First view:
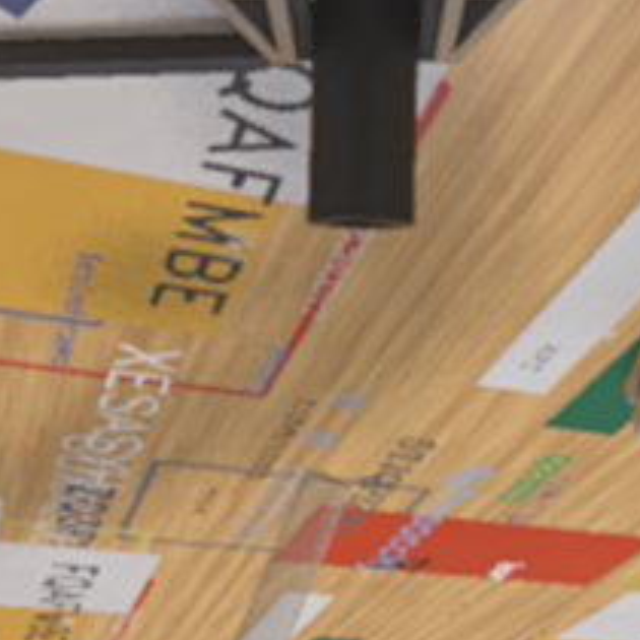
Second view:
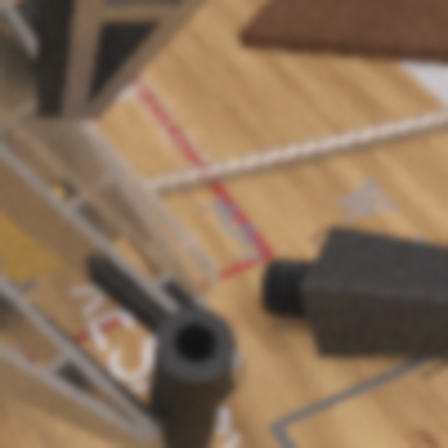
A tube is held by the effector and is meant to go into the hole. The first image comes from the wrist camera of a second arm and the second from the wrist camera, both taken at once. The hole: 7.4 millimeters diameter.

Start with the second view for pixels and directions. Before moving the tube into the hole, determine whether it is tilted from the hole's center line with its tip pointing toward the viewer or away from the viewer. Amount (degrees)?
17° away
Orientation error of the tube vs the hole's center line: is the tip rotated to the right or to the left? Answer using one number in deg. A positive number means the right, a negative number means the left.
12
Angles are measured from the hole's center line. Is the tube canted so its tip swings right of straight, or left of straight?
Right
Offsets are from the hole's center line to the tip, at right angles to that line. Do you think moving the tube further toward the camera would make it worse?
Yes
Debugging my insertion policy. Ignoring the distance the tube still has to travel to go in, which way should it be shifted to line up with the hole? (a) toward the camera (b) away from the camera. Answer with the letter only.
b
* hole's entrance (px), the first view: x=360, y=224
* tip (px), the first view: x=328, y=477
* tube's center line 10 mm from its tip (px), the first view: x=296, y=555
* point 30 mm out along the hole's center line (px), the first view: x=354, y=470
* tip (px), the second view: x=200, y=276
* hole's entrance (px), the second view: x=195, y=343
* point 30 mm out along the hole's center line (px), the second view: x=211, y=262
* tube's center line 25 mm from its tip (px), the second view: x=165, y=240
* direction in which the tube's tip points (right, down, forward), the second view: [0.31, 0.14, 0.94]
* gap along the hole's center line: 31.1 mm
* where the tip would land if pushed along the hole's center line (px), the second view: x=184, y=358
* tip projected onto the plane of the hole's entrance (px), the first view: x=335, y=224
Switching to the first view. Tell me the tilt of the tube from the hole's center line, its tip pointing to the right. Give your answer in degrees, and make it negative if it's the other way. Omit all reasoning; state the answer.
21
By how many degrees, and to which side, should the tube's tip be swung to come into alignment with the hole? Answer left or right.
21 degrees, left
